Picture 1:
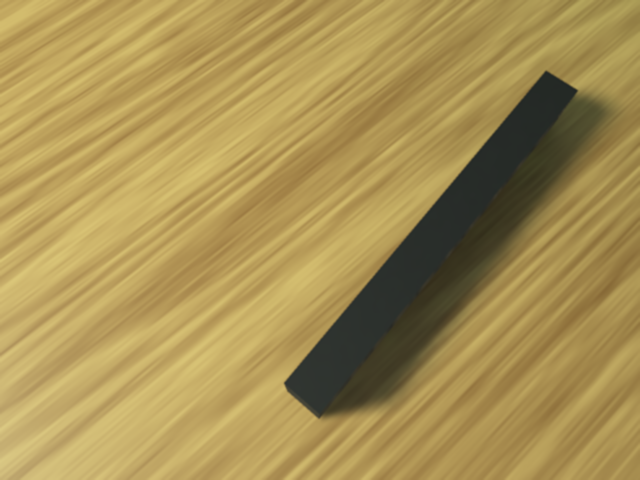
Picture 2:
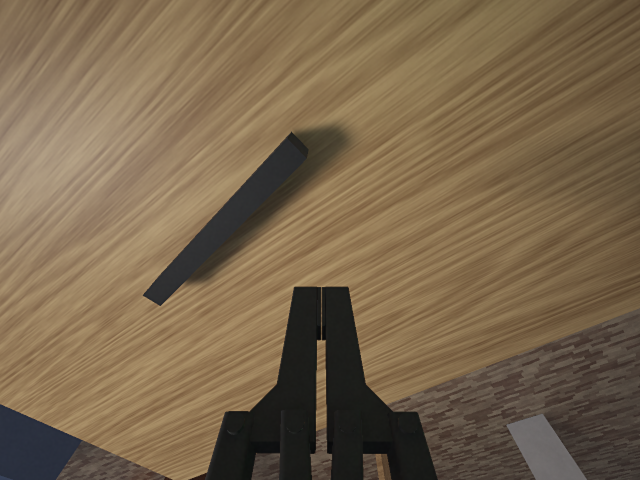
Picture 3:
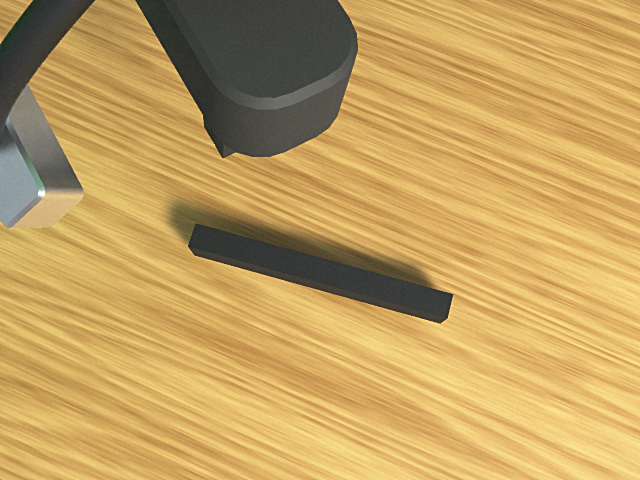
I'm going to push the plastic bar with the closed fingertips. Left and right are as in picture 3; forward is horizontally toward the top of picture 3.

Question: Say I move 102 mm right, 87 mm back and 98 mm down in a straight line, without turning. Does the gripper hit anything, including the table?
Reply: Yes
